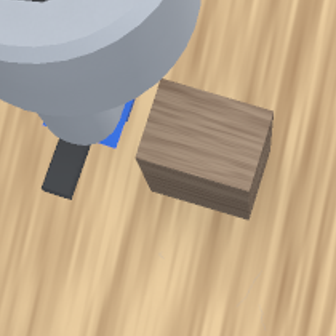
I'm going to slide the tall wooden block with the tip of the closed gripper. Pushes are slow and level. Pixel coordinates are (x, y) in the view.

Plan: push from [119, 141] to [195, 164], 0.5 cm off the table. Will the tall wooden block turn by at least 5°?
No.
